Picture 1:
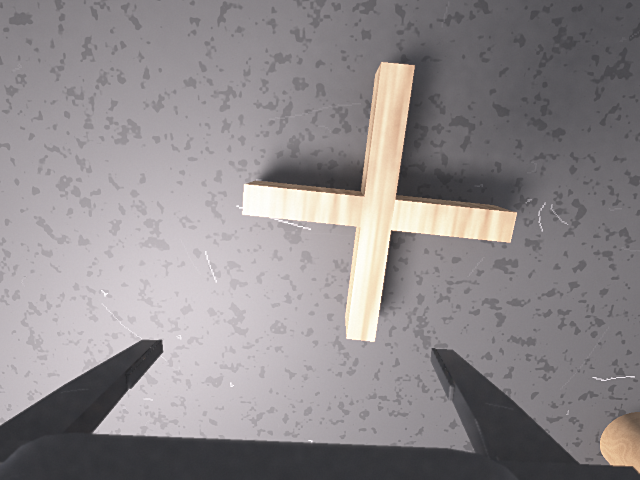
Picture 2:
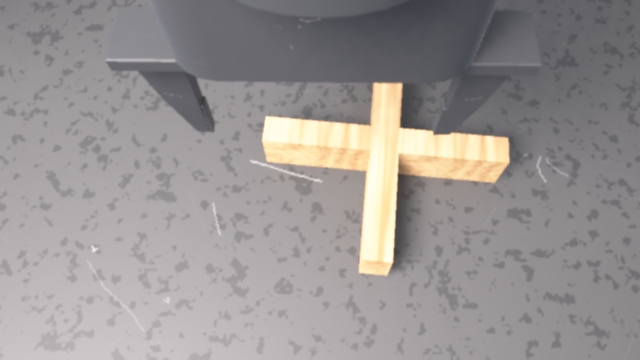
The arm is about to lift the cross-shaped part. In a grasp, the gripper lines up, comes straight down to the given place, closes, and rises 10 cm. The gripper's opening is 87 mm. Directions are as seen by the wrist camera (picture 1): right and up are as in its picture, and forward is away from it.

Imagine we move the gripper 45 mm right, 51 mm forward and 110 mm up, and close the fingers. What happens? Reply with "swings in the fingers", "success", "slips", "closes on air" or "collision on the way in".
success

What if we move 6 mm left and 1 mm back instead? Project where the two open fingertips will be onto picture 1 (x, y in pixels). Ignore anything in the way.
(144, 346) and (414, 355)

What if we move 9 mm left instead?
(135, 345) and (402, 354)

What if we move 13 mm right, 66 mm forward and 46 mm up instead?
(242, 217) and (416, 221)

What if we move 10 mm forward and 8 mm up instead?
(175, 316) and (421, 323)

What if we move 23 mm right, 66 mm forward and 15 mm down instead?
(262, 338) and (437, 343)

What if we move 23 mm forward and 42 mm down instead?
(188, 436) and (412, 445)

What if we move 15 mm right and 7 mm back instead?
(202, 351) and (486, 361)

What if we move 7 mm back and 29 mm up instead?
(153, 259) and (437, 266)
